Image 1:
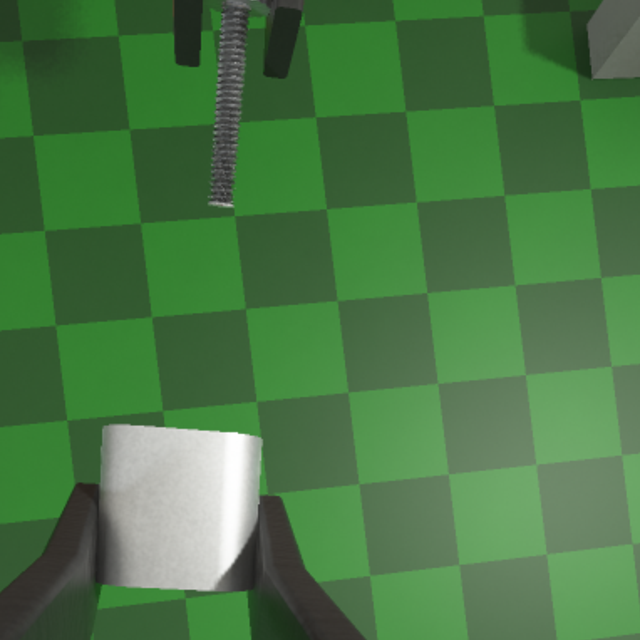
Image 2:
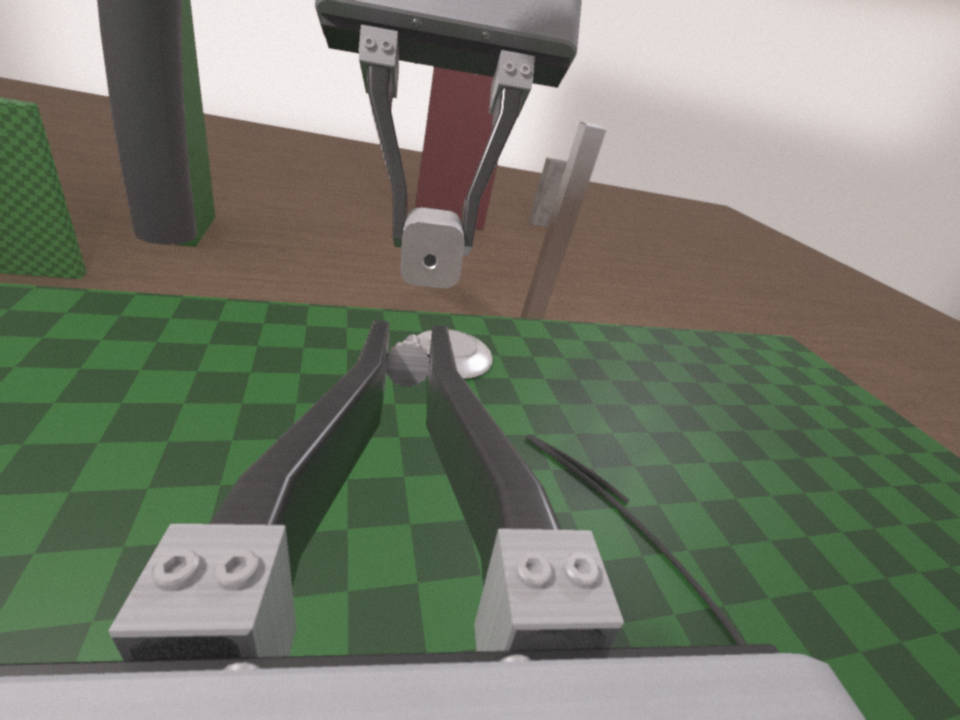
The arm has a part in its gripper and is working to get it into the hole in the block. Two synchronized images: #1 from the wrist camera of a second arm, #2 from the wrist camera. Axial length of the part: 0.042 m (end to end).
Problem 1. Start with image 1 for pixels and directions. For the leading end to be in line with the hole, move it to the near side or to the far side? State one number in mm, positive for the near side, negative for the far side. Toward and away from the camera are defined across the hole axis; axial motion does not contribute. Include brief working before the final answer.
Image 1: leading end at (220, 206), hole at (187, 439)
Image 2: leading end at (412, 341), hole at (430, 261)
Let g be the gap along the axis, d the offset away from image 1's camera, and s the offset to the right in image 1
s ≈ 4.4 mm
In image 1 it looks 50.9 mm out along the axis: 1.0 g - 0.1 d = 50.9
In image 2 it looks 32.3 mm out along the axis: 0.33 g + 0.94 d - 0.06 s = 32.3
Solving: g = 52.5 mm, d = 16.2 mm
Final answer: 16.2

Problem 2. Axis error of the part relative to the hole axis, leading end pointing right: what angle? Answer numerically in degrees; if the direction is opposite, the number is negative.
-1

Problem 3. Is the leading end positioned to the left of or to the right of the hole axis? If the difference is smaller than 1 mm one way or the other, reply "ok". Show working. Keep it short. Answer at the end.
Leading end at (220, 206), hole at (187, 439)
Gap along the axis ≈ 52.7 mm
Pushed straight in, it lands at (207, 447)
Its miss has a component of 21.1 px right
Scale that way ≈ 4.76 px/mm
Offset = 21.1 / 4.76 = 4.4 mm
Final answer: Right

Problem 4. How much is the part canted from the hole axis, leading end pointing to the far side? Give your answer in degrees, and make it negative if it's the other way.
19
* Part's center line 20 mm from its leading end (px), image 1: (228, 101)
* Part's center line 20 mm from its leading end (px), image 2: (410, 351)
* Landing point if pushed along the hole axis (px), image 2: (417, 290)
